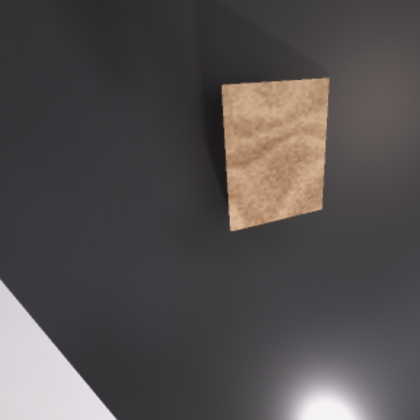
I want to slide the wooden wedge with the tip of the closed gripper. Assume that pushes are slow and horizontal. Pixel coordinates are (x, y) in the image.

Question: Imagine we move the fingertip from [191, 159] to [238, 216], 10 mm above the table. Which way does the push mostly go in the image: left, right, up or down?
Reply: down

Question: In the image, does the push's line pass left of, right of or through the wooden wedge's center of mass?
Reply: Left of it

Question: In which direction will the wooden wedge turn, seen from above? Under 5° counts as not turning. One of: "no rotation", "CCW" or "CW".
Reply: CCW
